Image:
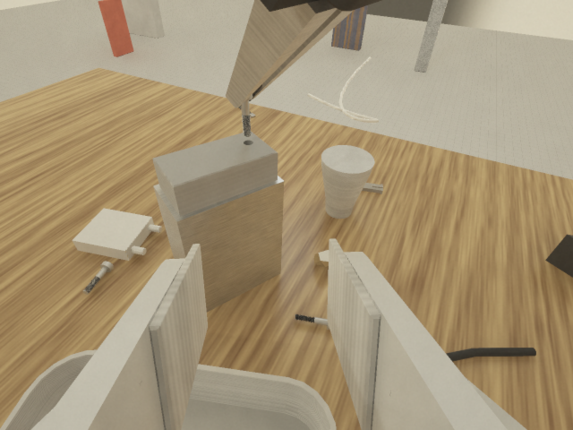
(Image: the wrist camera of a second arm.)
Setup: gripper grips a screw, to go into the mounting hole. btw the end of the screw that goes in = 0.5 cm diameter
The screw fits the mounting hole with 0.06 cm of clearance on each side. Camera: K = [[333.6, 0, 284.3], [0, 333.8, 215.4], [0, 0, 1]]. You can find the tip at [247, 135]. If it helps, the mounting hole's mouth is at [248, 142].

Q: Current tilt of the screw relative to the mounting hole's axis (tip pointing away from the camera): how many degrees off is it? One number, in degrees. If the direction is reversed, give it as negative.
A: 2
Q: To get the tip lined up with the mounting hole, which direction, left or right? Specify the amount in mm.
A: Right, 0.4 mm
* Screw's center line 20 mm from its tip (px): [245, 105]
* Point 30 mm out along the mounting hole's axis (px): [246, 96]
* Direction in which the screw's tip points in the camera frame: [-0.01, 0.73, 0.69]
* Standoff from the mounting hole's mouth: 4.6 mm
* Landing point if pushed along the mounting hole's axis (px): [247, 141]
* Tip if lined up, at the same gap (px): [247, 136]
